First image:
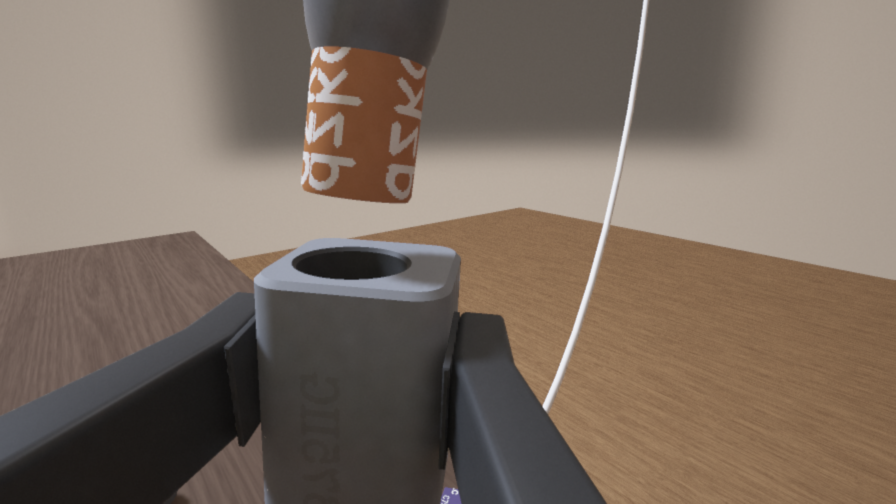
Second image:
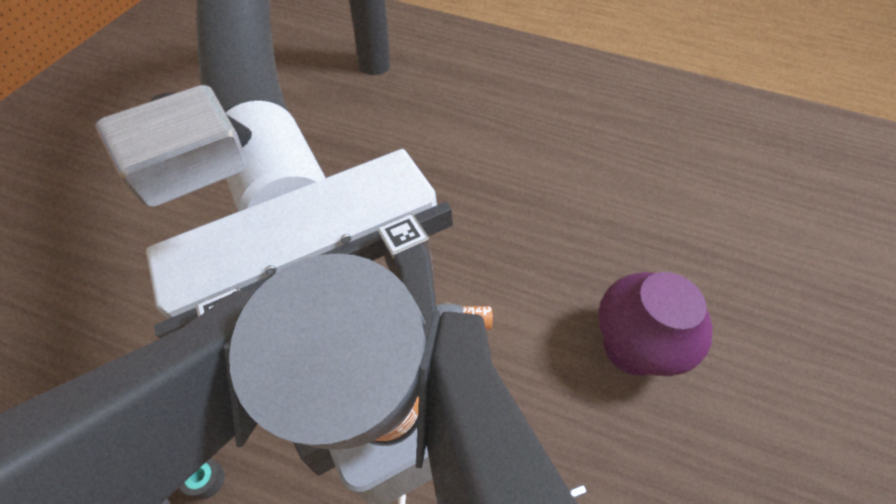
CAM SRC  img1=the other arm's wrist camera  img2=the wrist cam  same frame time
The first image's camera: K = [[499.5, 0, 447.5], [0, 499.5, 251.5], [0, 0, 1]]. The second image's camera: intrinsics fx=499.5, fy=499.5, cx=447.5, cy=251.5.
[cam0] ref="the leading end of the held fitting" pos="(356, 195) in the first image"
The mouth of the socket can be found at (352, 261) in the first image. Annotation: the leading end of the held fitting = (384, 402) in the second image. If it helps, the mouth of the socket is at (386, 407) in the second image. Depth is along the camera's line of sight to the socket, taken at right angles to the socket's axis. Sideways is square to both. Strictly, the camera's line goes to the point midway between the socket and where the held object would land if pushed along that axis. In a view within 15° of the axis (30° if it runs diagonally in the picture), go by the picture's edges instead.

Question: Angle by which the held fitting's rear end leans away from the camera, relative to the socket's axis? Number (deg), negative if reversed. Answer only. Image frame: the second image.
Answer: -6
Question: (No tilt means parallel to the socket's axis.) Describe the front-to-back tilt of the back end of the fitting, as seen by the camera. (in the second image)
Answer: Leaning toward the camera
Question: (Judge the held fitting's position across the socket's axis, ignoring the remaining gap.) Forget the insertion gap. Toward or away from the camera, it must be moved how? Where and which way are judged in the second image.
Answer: Away from the camera
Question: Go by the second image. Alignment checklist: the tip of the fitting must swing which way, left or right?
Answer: left
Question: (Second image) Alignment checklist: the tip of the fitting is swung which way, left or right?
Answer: right
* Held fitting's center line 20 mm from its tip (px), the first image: (367, 92)
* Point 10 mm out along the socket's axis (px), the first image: (353, 212)
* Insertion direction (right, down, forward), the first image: [-0.05, 0.97, 0.26]
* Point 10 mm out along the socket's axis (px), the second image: (383, 398)
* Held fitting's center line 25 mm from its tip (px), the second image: (370, 388)
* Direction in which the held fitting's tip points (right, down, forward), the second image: [0.02, 0.42, 0.91]
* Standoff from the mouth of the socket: 13.1 mm
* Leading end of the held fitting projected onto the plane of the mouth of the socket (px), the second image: (389, 413)
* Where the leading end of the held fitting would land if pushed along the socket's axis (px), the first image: (356, 258)
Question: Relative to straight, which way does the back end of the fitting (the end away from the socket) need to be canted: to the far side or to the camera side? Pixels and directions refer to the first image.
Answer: Camera side
